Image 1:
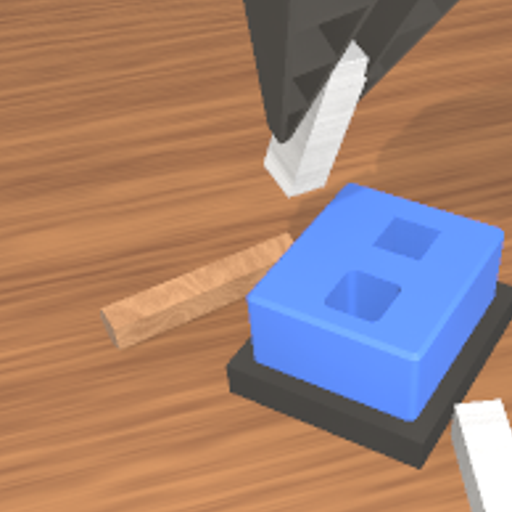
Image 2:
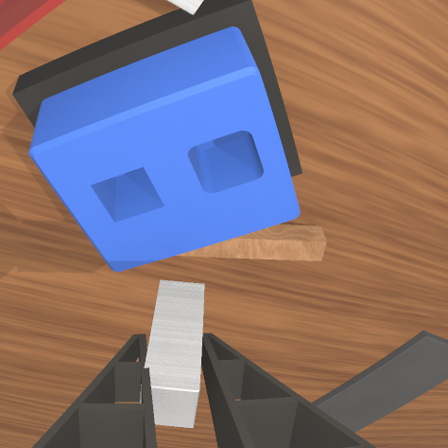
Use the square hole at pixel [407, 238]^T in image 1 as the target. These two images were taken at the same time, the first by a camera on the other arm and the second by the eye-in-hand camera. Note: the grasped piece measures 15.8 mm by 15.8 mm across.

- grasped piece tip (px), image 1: (293, 176)
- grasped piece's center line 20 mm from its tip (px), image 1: (309, 131)
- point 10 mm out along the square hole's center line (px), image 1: (408, 213)
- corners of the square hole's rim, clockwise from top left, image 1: (395, 216), (441, 231), (419, 261), (372, 245)
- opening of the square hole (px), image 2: (128, 196)
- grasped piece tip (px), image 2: (180, 299)
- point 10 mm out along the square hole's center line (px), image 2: (128, 218)
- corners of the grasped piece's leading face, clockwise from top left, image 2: (160, 279), (204, 283), (200, 318), (157, 314)
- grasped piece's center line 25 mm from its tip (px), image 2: (175, 343)
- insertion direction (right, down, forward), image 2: [0.00, -0.68, 0.73]
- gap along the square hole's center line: 11.6 mm
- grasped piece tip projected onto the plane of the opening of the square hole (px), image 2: (178, 274)
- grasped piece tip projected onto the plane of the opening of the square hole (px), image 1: (295, 204)

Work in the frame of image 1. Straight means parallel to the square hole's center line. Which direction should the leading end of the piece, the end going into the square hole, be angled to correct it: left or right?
right

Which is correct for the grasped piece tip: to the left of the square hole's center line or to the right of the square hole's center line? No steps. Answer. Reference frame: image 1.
left

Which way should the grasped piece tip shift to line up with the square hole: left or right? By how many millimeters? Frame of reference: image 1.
39.2 mm right

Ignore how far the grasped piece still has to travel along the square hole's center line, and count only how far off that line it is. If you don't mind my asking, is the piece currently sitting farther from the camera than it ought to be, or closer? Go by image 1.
farther

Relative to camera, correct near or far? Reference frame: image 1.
Near

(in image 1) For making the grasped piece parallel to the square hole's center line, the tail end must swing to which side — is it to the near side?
no

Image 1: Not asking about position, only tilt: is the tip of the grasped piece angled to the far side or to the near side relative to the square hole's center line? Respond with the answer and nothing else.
far side

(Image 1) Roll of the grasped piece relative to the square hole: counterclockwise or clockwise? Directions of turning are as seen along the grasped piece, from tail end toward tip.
clockwise

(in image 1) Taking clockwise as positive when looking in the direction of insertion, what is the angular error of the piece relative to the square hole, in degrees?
24°
